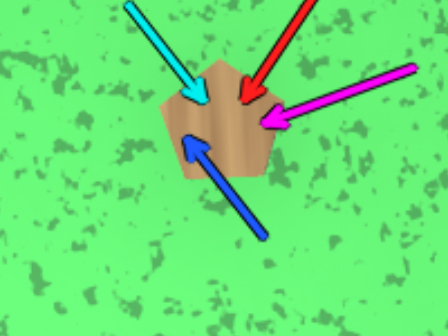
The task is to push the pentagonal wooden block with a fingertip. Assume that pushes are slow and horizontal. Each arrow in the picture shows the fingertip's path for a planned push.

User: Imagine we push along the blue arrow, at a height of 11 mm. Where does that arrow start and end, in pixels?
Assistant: From (263, 236) to (187, 139)

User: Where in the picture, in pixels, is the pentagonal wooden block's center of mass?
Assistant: (224, 125)

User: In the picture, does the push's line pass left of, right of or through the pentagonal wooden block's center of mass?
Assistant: Left of it

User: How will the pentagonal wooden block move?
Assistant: It slides, and turns clockwise by about 35° (seen from above).
